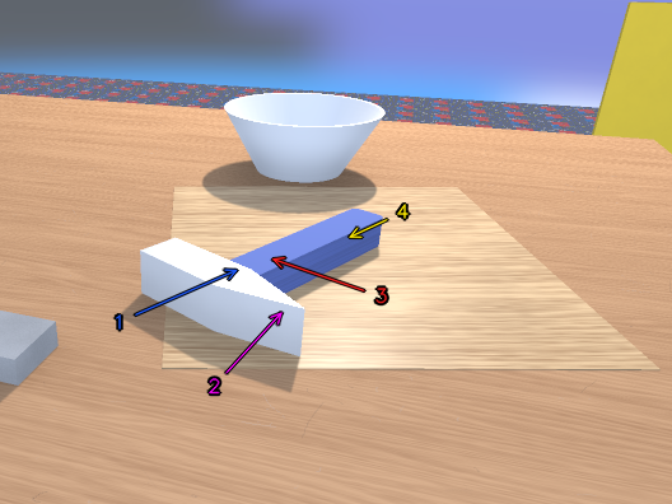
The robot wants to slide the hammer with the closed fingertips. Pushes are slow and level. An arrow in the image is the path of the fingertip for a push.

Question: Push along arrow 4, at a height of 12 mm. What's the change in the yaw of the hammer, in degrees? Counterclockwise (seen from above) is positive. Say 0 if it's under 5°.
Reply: 0
